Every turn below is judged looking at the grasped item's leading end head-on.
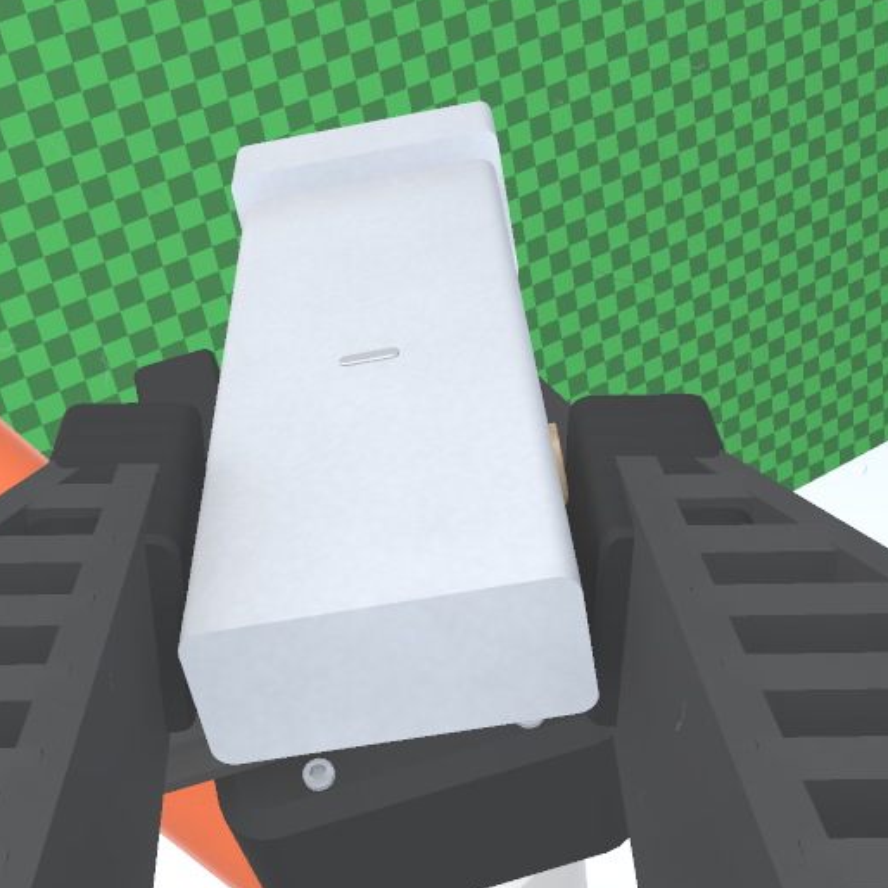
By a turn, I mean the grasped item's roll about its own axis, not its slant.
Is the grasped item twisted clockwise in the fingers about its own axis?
Yes
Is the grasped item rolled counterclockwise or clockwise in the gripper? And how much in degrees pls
Clockwise, 10 deg
